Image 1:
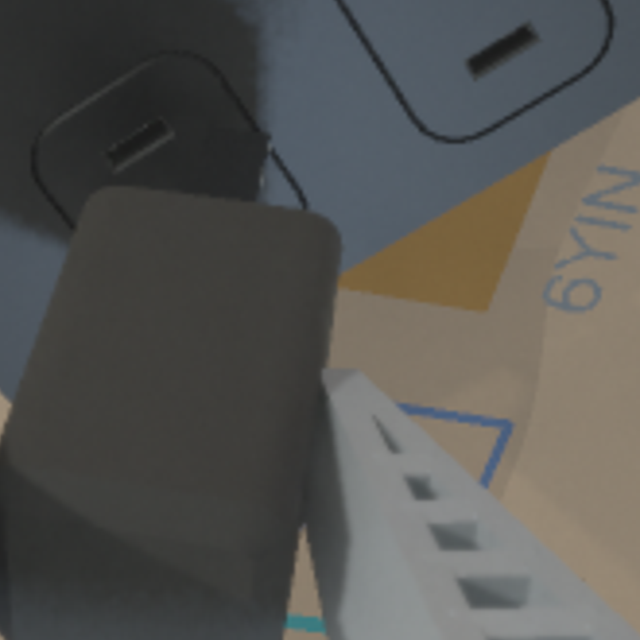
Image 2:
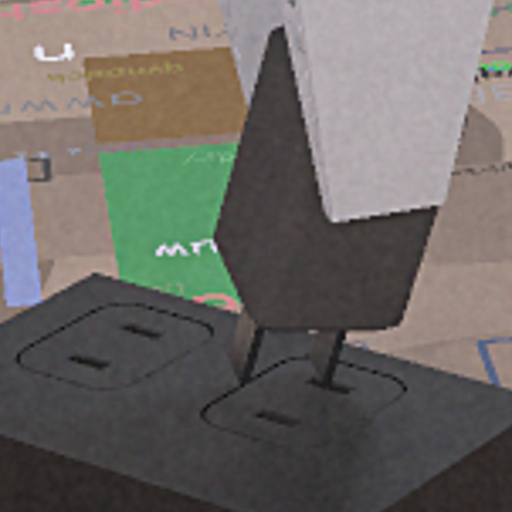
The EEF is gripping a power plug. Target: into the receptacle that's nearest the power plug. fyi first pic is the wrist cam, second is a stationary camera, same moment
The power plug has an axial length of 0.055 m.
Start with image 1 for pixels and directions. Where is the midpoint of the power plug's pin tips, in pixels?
(236, 184)
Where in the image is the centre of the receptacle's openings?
(171, 190)
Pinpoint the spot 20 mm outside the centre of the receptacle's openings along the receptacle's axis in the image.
(192, 286)
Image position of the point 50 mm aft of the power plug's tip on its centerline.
(139, 559)
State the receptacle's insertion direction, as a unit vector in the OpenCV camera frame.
[-0.04, -0.51, 0.86]
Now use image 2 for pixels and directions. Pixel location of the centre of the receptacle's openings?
(304, 401)
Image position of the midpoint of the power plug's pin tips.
(278, 372)
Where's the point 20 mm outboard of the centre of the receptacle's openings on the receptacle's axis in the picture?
(298, 275)
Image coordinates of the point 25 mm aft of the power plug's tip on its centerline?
(319, 235)
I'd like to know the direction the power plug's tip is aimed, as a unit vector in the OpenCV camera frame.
[-0.19, 0.79, 0.59]
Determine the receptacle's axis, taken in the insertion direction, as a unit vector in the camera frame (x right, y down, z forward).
[0.07, 0.91, 0.41]
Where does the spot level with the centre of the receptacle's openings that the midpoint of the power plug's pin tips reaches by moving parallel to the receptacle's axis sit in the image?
(279, 385)
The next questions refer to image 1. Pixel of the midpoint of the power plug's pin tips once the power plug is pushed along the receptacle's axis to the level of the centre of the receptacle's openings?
(233, 174)
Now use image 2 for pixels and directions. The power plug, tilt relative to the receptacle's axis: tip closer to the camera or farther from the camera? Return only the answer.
farther
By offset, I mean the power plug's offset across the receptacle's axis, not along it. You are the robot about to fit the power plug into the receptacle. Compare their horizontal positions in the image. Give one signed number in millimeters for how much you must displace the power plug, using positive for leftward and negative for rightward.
-3.5 mm
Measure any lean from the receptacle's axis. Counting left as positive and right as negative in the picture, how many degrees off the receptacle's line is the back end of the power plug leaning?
-15°
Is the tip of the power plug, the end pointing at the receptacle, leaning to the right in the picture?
No
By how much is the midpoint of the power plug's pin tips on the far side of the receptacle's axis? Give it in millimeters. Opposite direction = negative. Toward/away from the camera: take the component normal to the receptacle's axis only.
5.6
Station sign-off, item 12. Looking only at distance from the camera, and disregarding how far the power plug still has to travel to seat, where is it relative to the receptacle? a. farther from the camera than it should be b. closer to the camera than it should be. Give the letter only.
a
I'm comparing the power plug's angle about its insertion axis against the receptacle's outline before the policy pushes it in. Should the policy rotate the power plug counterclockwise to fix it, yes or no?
Yes.
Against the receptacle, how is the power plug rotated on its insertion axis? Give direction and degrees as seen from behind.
Clockwise 35°
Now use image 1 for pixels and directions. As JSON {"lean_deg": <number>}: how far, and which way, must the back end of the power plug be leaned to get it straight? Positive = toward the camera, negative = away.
{"lean_deg": 7}
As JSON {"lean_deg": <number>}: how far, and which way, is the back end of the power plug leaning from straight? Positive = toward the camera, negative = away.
{"lean_deg": -7}
